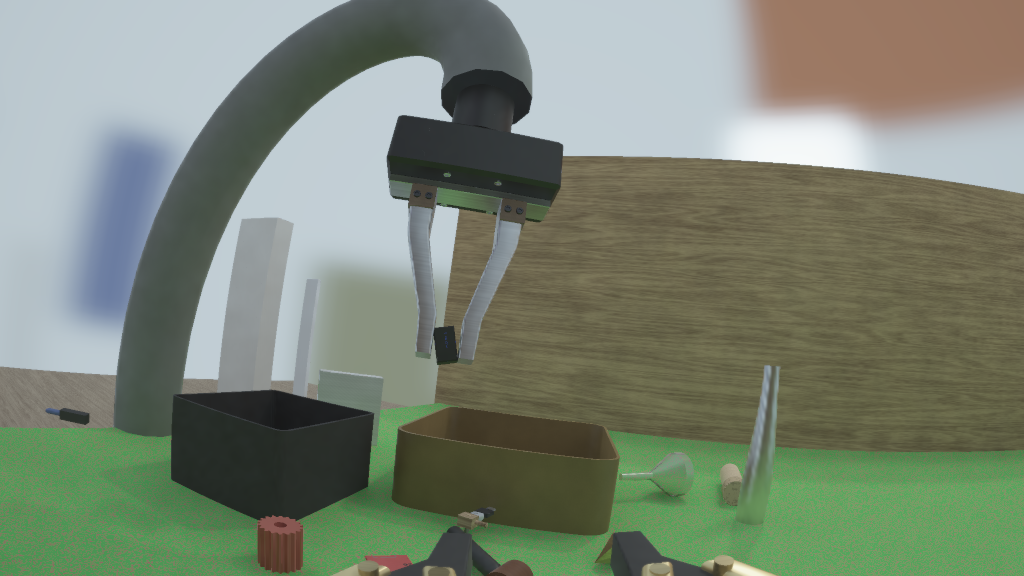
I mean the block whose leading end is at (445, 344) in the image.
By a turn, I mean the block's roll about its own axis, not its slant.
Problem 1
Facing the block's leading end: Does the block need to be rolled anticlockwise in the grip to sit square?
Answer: no
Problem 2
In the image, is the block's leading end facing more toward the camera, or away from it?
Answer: toward
